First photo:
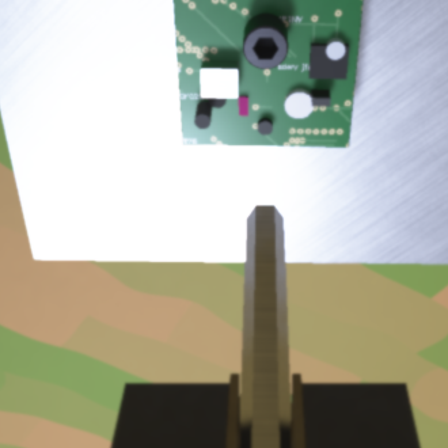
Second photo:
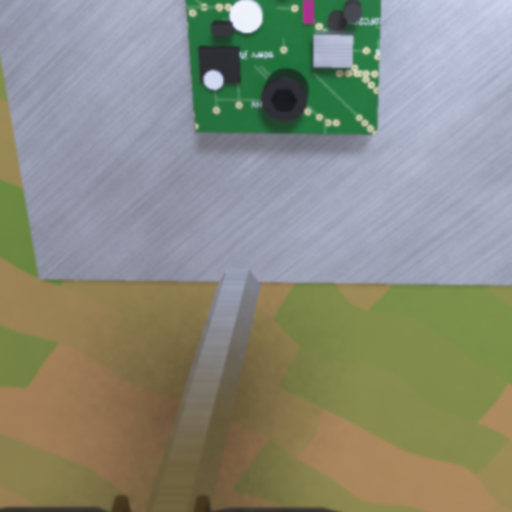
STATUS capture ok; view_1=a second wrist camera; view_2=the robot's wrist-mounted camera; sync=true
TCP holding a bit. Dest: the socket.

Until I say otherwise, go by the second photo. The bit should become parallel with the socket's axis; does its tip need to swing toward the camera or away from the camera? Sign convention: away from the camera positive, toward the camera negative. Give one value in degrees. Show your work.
Tip at (239, 283)
30 mm back along its center line: (196, 441)
If it were straight, that would be at (197, 441)
The difference has a component of 0.2 px away from the camera
At about 7.42 px/mm, that's 0.2 / 7.42 = 0.0 mm
Its back end leans asin(0.0 / 30) = 0° that way
So: 0

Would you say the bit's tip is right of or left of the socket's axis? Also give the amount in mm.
Right, 0.9 mm

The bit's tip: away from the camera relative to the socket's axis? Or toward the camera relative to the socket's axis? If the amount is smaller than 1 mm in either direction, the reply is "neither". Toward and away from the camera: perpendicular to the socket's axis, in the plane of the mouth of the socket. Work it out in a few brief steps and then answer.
The second photo: tip at (239, 283), socket at (283, 100)
The first photo: tip at (265, 216), socket at (265, 48)
Let g be the gap along the axis, d the offset away from the second photo's camera, and s the offset to the right in the second photo
s ≈ 0.9 mm
In the second photo it looks 26.7 mm out along the axis: 0.32 g + 0.95 d - 0.01 s = 26.7
In the first photo it looks 25.9 mm out along the axis: 0.4 g - 0.88 d - 0.26 s = 25.9
Solving: g = 73.1 mm, d = 3.5 mm
So: Away
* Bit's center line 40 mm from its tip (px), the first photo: (265, 414)
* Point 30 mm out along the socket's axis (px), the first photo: (265, 109)
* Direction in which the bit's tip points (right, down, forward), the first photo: [0.00, -0.63, 0.78]
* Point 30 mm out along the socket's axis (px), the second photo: (270, 148)
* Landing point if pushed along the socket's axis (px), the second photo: (284, 114)
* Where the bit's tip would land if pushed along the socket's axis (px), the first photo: (265, 34)

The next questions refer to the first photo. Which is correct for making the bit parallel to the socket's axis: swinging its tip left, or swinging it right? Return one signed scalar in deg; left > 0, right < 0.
0
